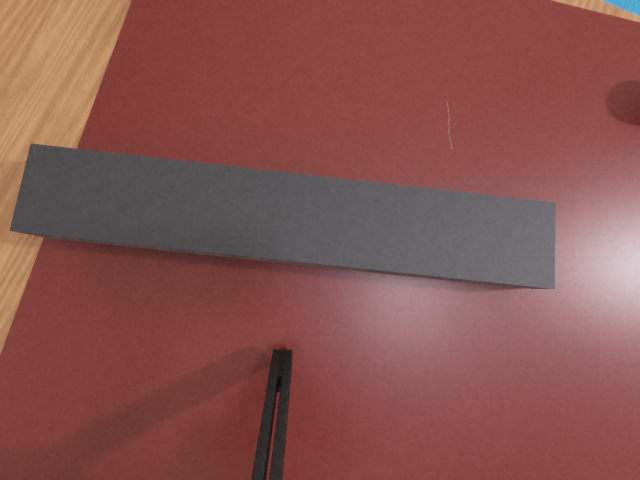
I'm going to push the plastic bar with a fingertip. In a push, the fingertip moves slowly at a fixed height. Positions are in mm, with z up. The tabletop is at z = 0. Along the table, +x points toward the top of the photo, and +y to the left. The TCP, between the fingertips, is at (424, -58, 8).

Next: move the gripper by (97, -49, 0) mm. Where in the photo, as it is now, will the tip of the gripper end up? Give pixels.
(386, 147)

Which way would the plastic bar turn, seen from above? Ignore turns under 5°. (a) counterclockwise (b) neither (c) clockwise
a

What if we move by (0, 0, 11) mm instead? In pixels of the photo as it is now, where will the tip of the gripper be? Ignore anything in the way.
(280, 362)

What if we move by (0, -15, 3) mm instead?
(317, 357)

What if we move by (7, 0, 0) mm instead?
(283, 340)
